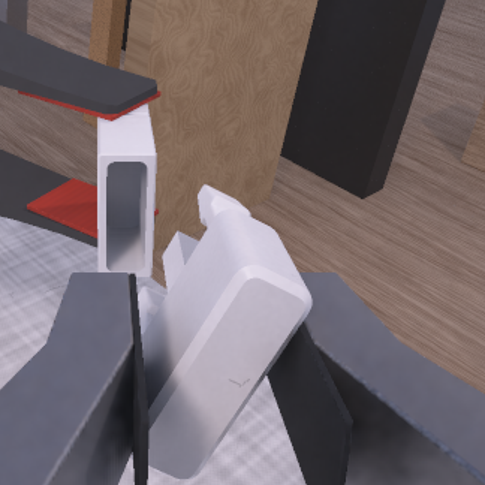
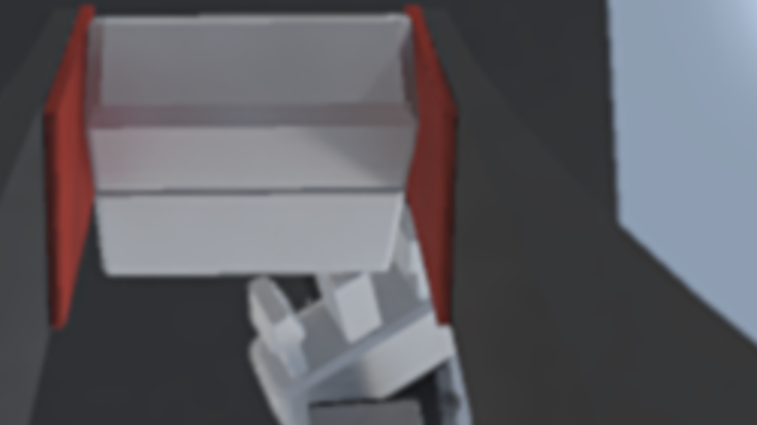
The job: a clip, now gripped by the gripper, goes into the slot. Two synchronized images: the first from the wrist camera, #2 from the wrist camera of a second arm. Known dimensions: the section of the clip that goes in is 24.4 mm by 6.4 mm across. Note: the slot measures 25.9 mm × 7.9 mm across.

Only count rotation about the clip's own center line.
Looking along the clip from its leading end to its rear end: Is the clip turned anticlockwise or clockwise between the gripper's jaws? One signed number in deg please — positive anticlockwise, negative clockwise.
28
